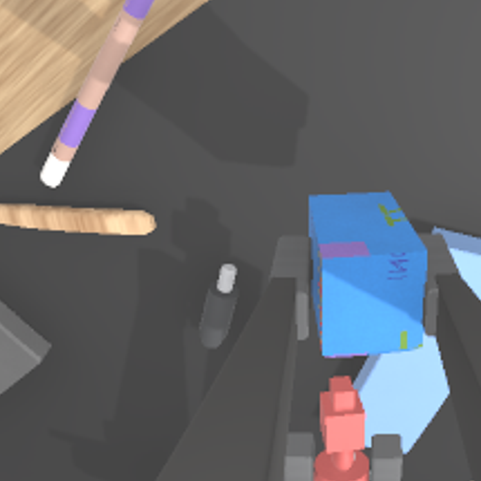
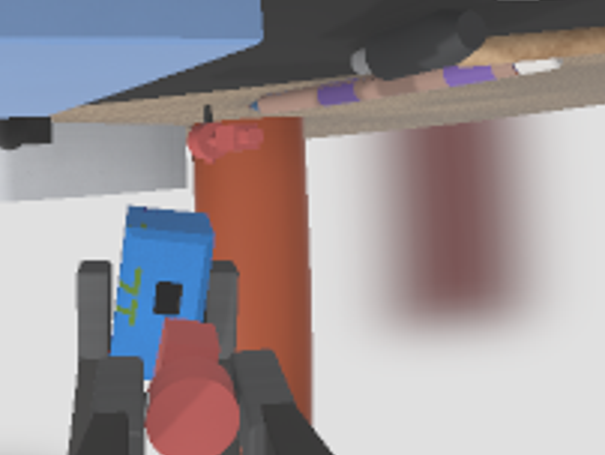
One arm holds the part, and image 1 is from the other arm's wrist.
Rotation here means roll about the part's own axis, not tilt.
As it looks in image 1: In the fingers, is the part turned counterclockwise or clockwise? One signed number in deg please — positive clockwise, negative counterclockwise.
-12
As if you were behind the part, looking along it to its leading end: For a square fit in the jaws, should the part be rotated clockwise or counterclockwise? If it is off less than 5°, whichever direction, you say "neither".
counterclockwise
